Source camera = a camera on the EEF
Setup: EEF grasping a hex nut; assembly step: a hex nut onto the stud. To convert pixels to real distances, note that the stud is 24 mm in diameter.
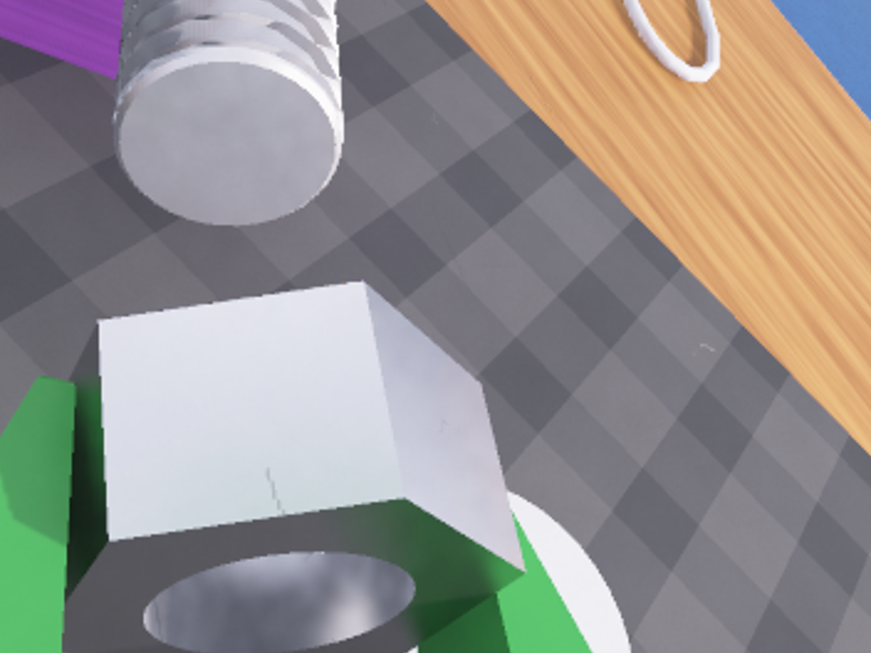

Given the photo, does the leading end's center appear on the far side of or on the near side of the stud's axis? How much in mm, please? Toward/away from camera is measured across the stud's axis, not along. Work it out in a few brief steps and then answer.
Leading end at [256, 414], stud at [228, 150]
Gap along the axis ≈ 24.6 mm
Pushed straight on, it lands at [256, 227]
Its miss has a component of 76.6 px to the far side
Scale that way ≈ 6.9 px/mm
Offset = 76.6 / 6.9 = 11.1 mm
Answer: far side, 11.1 mm
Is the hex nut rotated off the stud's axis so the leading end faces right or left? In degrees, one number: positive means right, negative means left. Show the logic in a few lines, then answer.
Leading end at [256, 414]
20 mm back along its center line: [279, 604]
If it were straight, that would be at [256, 602]
The difference has a component of 23.3 px right
At about 11.2 px/mm, that's 23.3 / 11.2 = 2.1 mm
Its tail end leans asin(2.1 / 20) = 6° that way, so its leading end points left
Answer: -6
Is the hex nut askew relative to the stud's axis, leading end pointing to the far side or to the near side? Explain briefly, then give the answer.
Leading end at [256, 414]
20 mm back along its center line: [279, 604]
If it were straight, that would be at [256, 602]
The difference has a component of 4.0 px to the far side
At about 4.55 px/mm, that's 4.0 / 4.55 = 0.9 mm
Its tail end leans asin(0.9 / 20) = 3° that way, so its leading end points to the near side
Answer: near side
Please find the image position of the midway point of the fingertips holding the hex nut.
[265, 451]
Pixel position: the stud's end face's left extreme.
[119, 148]
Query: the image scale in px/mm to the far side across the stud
7.5
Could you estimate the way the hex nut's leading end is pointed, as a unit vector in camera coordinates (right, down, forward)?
[-0.12, -0.88, 0.47]
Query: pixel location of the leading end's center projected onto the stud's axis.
[225, 345]
